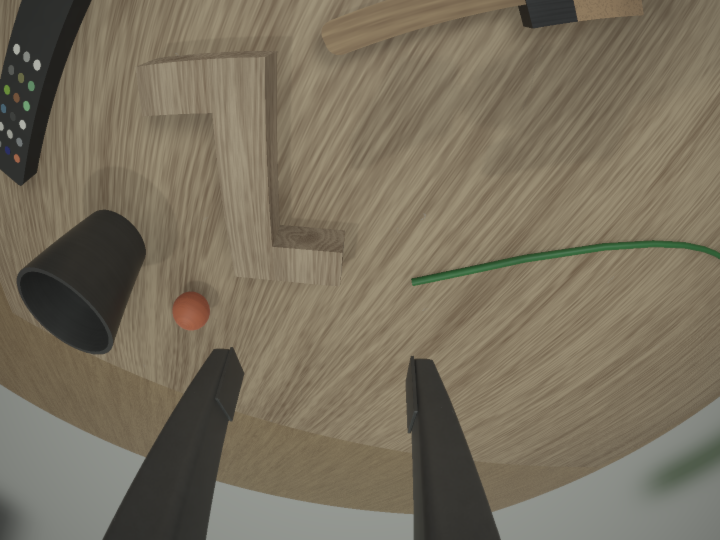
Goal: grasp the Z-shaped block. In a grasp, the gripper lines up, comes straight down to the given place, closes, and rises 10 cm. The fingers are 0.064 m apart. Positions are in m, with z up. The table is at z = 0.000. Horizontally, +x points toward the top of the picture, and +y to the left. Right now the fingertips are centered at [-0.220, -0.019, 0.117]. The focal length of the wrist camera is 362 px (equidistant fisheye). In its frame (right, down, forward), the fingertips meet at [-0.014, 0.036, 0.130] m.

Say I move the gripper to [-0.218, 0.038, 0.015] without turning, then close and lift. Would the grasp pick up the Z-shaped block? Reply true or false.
true

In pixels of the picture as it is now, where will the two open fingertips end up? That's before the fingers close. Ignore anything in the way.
[198, 212] and [298, 211]
